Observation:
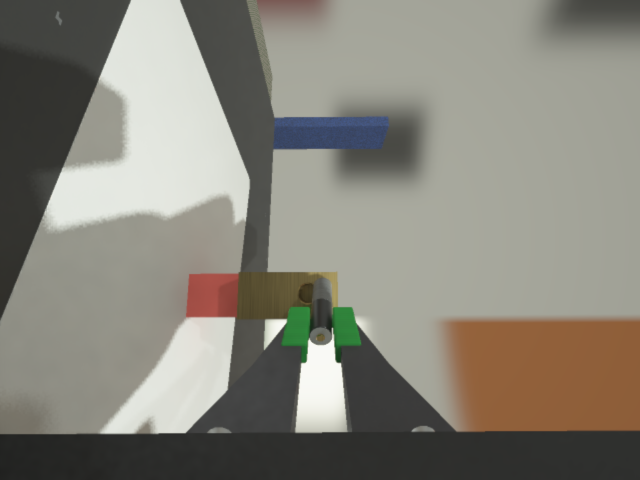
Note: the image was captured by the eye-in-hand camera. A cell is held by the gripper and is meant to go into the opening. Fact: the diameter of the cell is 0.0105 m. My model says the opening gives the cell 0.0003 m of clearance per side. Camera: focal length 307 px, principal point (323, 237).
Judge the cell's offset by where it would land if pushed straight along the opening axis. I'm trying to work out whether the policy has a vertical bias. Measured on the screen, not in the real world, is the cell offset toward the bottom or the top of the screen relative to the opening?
Top

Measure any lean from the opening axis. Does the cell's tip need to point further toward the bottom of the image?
Yes

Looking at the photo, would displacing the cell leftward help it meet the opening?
Yes
